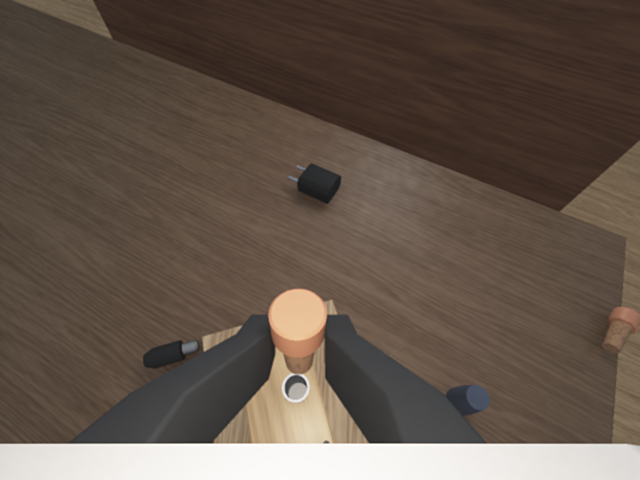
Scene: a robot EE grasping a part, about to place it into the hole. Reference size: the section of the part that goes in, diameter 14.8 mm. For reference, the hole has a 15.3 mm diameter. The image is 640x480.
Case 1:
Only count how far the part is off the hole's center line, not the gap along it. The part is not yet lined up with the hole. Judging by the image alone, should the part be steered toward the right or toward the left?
Toward the left
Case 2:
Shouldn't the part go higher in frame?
No
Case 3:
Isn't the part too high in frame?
Yes
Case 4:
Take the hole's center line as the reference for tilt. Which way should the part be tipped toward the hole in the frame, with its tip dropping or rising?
rising
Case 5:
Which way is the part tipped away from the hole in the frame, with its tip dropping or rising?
dropping
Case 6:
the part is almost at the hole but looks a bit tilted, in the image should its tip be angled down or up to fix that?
its tip should be angled up.
